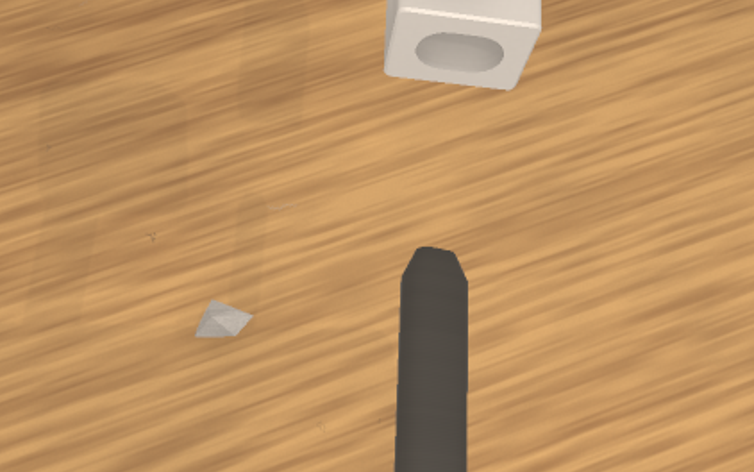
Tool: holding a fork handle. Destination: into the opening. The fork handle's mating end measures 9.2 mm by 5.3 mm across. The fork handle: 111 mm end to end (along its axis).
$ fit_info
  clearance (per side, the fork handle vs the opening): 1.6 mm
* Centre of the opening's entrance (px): [459, 53]
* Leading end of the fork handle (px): [435, 253]
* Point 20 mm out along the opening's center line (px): [458, 180]
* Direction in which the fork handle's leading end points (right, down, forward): [0.02, -0.94, 0.35]
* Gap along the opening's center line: 29.3 mm
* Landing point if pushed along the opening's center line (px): [439, 63]
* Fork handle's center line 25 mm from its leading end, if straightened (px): [431, 440]
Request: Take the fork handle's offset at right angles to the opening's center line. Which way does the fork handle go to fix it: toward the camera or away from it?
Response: Toward the camera, 2.6 mm.
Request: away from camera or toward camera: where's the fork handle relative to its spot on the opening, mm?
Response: away from camera, 2.6 mm
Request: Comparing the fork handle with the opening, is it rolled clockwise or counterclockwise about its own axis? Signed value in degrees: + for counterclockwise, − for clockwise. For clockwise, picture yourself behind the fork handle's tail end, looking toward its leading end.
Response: -15
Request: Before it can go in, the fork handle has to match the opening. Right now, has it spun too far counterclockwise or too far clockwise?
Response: clockwise
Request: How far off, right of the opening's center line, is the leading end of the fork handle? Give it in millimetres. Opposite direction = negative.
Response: -2.8
